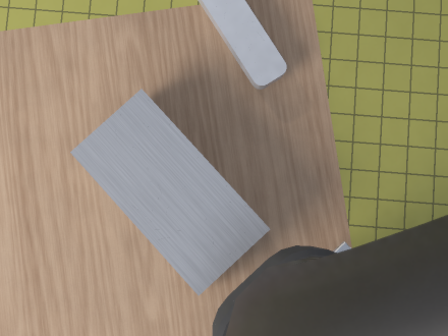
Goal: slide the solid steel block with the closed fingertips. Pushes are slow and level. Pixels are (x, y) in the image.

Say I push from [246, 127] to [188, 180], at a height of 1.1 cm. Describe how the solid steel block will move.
It slides along with almost no turn.
